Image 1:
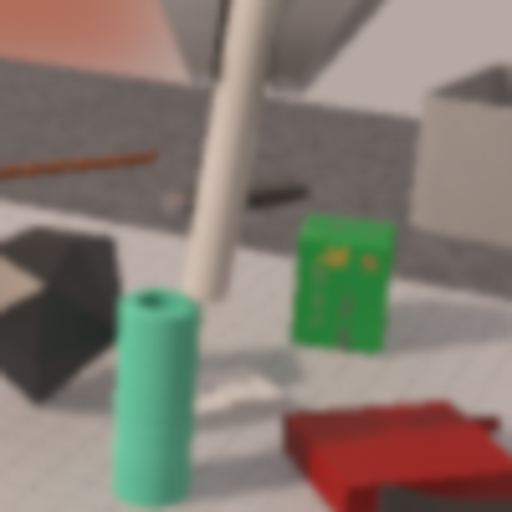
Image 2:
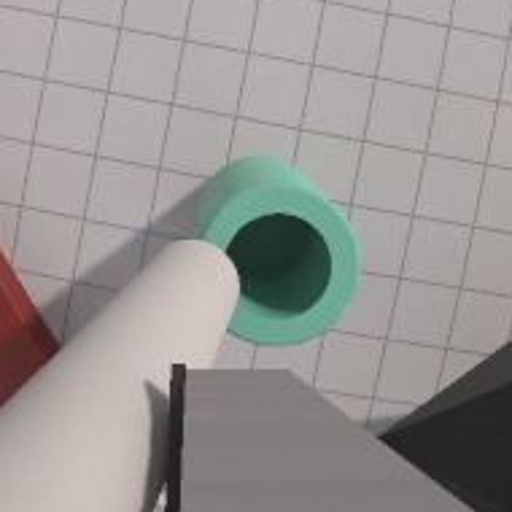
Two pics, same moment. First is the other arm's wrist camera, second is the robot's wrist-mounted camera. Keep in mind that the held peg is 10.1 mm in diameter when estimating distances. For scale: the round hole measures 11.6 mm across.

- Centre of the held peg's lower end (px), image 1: (204, 295)
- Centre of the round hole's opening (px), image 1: (161, 300)
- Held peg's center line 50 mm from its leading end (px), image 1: (244, 74)
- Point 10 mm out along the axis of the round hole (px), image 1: (164, 257)
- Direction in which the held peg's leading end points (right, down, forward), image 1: [-0.17, 0.95, 0.26]
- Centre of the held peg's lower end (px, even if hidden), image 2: (192, 285)
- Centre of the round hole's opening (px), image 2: (277, 267)
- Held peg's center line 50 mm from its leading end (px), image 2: (85, 447)
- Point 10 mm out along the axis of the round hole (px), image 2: (284, 284)
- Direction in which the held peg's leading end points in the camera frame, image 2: [0.11, 0.01, 0.99]
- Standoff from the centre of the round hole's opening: 1.9 mm
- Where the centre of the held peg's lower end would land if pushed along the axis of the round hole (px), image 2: (192, 281)
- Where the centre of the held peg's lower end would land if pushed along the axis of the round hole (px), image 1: (203, 304)
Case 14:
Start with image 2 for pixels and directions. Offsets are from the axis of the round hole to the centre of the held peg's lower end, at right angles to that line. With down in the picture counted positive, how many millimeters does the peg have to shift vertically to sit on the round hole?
-1.6 mm
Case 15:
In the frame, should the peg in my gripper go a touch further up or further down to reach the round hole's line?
up
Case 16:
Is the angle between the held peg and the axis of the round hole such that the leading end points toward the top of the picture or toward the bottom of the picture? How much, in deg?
0 degrees
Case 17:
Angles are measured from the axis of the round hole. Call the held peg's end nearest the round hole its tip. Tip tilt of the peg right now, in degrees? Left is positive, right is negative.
-6°
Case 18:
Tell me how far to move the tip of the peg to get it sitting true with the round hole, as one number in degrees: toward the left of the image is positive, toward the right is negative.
6°
